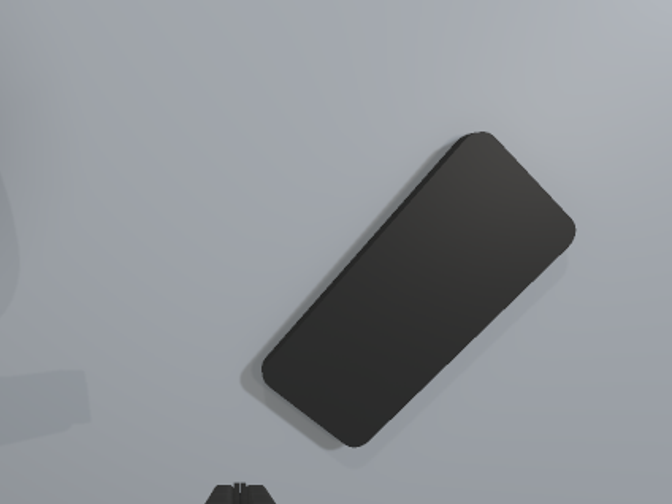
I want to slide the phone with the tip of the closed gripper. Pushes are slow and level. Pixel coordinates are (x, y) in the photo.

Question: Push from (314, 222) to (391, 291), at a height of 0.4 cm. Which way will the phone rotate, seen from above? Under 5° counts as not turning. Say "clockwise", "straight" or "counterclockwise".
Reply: straight
